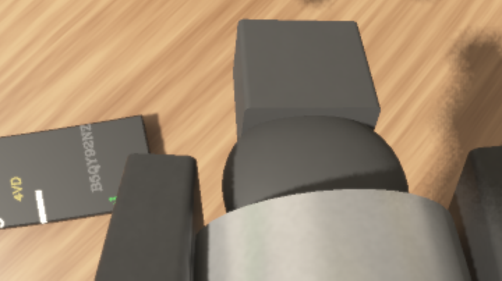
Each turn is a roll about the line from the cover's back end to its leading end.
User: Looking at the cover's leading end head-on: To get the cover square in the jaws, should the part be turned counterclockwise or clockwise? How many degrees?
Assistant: 5.6° clockwise
